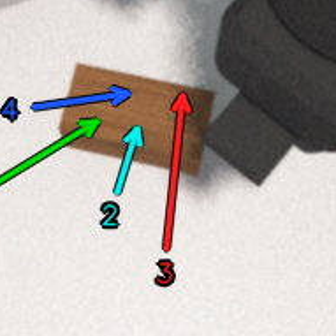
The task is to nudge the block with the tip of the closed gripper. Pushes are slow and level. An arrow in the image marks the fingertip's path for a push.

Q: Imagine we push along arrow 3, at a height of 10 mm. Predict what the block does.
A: It slides, and turns counterclockwise by about 60° (seen from above).
